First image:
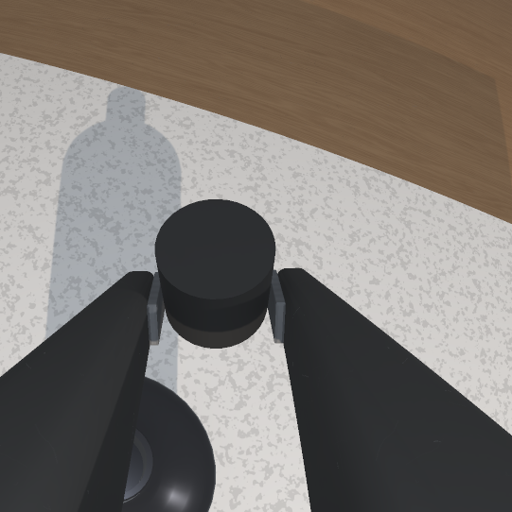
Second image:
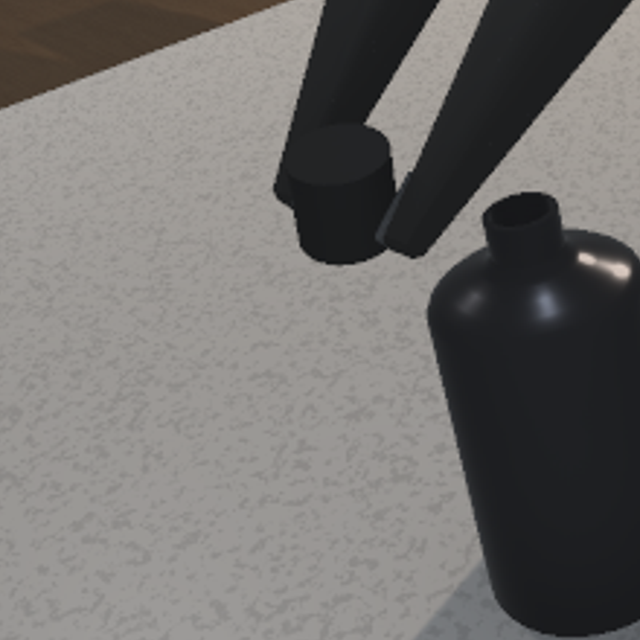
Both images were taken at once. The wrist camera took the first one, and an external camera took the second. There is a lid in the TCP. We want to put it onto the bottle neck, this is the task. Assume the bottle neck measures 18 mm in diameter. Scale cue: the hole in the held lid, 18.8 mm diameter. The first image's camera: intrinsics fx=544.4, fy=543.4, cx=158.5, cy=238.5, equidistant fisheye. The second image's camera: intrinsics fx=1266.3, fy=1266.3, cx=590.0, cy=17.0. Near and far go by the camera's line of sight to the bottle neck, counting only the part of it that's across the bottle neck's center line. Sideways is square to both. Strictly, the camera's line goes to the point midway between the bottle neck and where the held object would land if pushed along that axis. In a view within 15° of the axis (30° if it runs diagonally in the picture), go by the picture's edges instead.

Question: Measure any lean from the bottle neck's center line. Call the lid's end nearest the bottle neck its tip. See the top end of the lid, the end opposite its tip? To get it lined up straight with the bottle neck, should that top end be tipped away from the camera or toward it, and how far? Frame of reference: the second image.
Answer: Away from the camera, 11.5 degrees.

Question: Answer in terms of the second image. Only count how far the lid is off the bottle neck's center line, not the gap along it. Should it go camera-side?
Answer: No.

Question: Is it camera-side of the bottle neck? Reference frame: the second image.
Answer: Yes.

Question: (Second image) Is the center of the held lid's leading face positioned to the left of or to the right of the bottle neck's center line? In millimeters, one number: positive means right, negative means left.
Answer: -38

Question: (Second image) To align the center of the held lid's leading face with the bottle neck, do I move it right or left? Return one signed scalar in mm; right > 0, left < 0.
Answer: 38
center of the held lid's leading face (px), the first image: [216, 302]
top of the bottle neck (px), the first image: [110, 460]
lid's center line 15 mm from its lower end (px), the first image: [215, 264]
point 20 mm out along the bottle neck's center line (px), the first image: [113, 446]
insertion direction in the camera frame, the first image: [-0.10, 0.50, 0.86]
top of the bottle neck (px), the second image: [519, 210]
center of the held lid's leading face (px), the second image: [350, 232]
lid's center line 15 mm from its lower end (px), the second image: [341, 176]
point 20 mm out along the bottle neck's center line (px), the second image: [503, 132]
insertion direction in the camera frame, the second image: [0.16, 0.93, 0.33]
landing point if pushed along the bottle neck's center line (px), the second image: [360, 271]
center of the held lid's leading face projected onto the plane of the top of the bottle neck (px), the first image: [207, 319]
